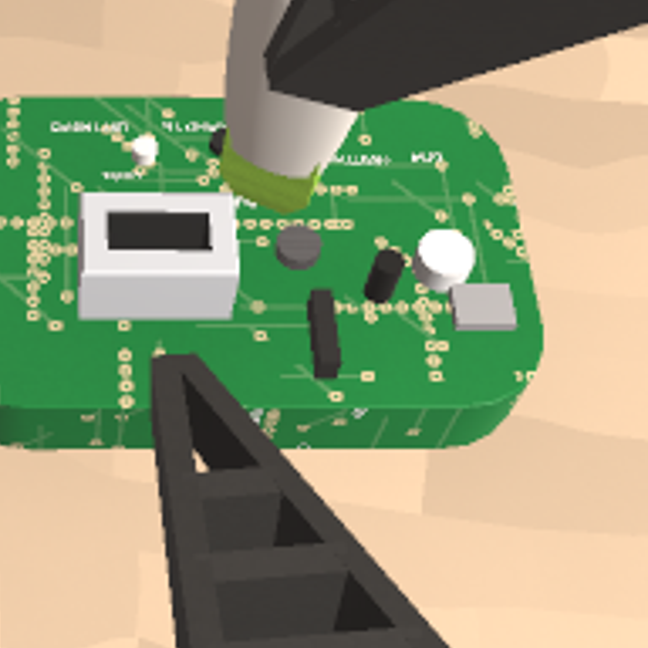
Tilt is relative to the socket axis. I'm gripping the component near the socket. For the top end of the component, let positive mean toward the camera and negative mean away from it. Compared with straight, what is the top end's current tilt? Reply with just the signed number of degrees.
3.3
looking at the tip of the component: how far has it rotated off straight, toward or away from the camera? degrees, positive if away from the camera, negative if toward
+3.3°
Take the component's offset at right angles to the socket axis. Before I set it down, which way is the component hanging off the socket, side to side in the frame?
Right
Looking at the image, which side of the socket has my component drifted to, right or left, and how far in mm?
Right, 10.6 mm
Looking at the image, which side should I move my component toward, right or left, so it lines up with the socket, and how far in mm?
Left, 10.6 mm
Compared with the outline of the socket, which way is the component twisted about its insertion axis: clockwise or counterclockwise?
It's twisted clockwise.
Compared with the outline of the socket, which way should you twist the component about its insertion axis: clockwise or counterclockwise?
Twist it counterclockwise.
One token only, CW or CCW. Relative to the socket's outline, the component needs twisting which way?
CCW
